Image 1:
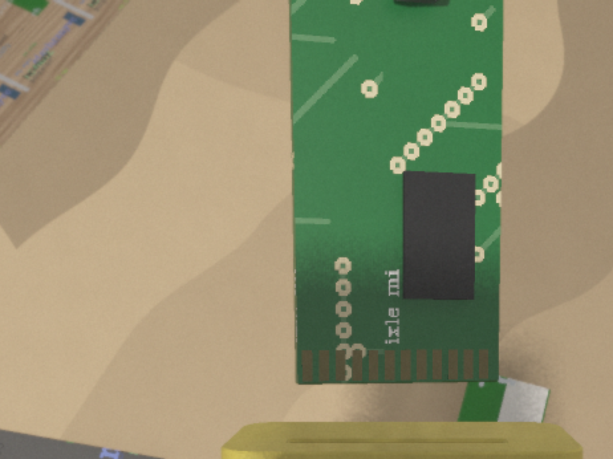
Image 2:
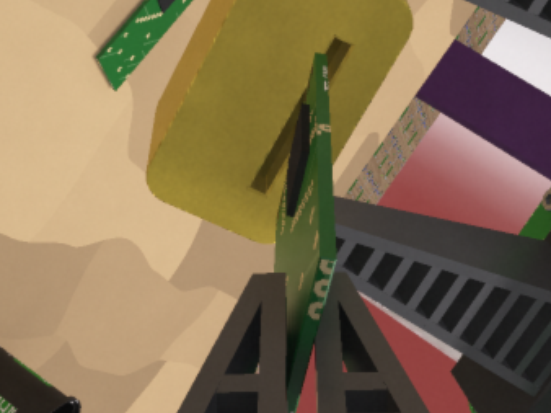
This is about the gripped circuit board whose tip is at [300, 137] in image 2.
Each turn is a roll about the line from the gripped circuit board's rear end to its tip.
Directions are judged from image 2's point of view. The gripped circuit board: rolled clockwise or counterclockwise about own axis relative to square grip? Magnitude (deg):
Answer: Clockwise, 13.2 degrees
